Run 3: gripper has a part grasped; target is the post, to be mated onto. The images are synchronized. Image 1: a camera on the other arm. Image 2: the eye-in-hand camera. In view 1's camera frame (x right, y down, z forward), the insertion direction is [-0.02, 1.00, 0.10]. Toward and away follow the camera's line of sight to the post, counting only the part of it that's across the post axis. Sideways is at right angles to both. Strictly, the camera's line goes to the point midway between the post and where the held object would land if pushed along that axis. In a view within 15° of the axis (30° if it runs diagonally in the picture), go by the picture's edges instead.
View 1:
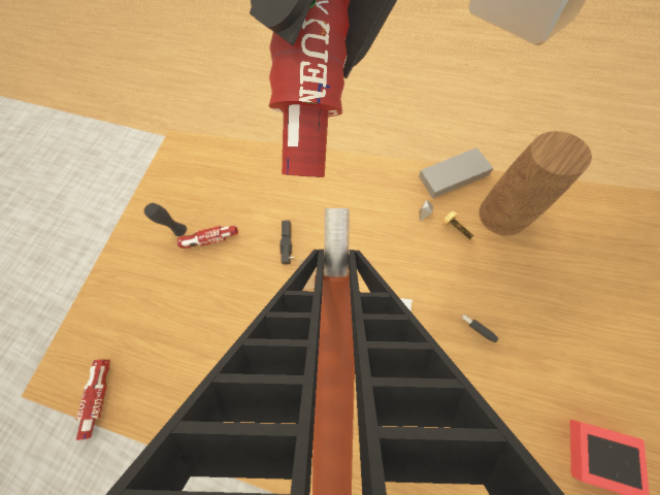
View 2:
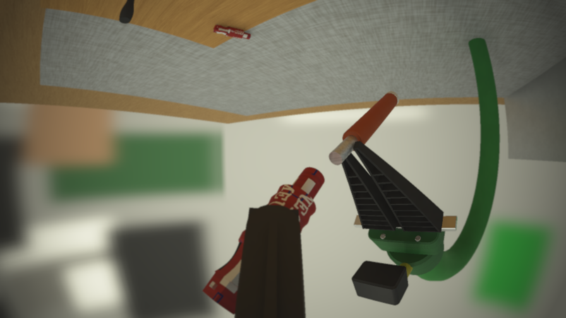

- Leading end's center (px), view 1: (303, 175)
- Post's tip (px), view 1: (337, 208)
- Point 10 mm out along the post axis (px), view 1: (337, 177)
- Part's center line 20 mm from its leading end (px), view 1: (306, 105)
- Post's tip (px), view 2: (335, 158)
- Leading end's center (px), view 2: (313, 176)
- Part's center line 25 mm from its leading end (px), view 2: (290, 209)
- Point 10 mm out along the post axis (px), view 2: (325, 168)
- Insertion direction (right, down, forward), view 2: [0.63, -0.48, 0.61]
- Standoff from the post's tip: 9.7 mm
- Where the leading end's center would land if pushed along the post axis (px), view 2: (323, 167)
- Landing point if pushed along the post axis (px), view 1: (303, 207)
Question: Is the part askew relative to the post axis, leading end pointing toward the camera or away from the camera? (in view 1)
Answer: Away
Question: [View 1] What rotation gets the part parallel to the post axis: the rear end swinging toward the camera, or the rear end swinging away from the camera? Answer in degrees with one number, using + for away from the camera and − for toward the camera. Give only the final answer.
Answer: 8
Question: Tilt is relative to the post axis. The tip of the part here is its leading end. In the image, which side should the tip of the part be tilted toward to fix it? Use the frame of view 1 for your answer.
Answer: Right
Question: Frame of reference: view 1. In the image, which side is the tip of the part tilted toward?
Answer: Left
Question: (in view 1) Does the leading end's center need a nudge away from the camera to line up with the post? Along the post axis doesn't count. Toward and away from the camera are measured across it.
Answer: Yes
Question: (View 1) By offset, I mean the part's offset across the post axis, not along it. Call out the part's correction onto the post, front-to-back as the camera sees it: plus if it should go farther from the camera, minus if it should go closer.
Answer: +3.7 mm
